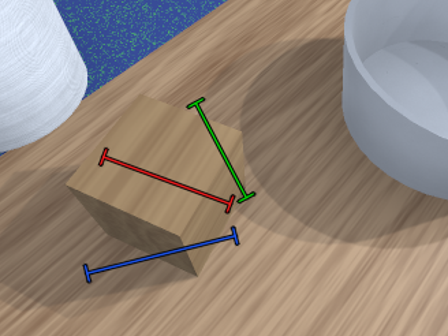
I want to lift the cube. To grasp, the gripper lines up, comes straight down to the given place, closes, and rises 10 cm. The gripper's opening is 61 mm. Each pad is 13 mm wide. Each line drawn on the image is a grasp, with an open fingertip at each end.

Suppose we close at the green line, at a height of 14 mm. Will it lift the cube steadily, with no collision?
No
